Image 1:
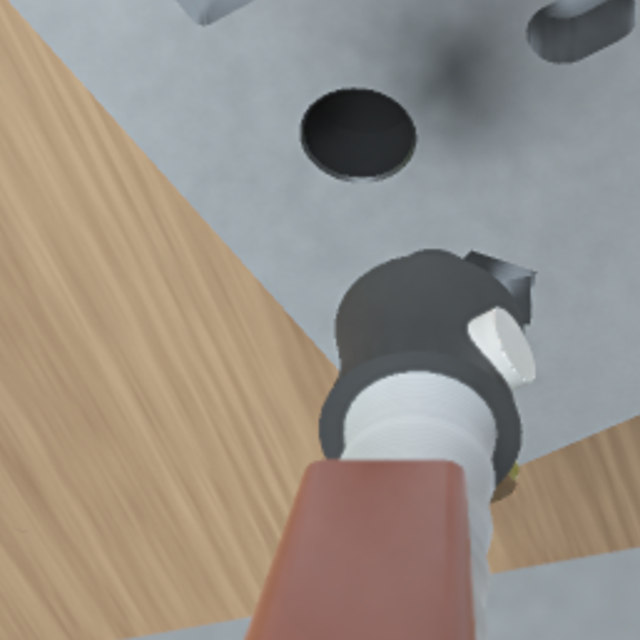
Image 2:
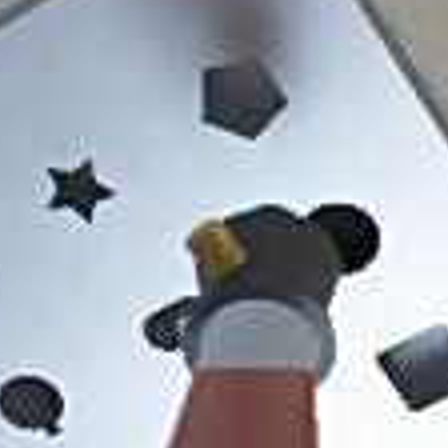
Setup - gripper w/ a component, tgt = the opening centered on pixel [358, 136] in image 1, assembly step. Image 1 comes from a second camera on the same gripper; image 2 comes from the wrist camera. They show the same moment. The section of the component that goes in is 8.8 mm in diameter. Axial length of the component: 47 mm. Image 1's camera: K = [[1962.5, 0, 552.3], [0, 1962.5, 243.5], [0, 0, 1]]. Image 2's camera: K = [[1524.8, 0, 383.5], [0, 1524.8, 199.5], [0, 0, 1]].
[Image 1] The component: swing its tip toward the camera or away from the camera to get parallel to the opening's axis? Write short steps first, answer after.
If it were straight, the component would be seen about 40° from end-on
It's seen about 34° from end-on
Its rear end leans 40 - 34 = 6° toward the camera, so its tip points away from the camera
Final answer: Toward
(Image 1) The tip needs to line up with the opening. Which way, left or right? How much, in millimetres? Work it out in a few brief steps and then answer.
Tip at (434, 284), opening at (358, 136)
Gap along the axis ≈ 12.1 mm
Pushed straight in, it lands at (440, 202)
Its miss has a component of 88.7 px right
Scale that way ≈ 10.75 px/mm
Offset = 88.7 / 10.75 = 8.3 mm
Final answer: Left, 8.3 mm
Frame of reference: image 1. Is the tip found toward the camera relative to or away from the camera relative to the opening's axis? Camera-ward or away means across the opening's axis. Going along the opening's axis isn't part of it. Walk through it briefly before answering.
Image 1: tip at (434, 284), opening at (358, 136)
Image 2: tip at (271, 231), opening at (338, 239)
Let g be the gap along the axis, d the offset away from image 1's camera, and s the offset to the right in image 1
s ≈ 8.3 mm
In image 1 it looks 12.2 mm out along the axis: 0.59 g + 0.81 d - 0.03 s = 12.2
In image 2 it looks -0.6 mm out along the axis: 0.47 g - 0.88 d - 0.07 s = -0.6
Solving: g = 12.2 mm, d = 6.5 mm
Final answer: Away
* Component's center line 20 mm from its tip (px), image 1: (421, 422)
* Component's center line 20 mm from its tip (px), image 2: (260, 338)
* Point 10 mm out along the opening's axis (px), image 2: (336, 279)
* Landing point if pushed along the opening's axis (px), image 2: (278, 185)
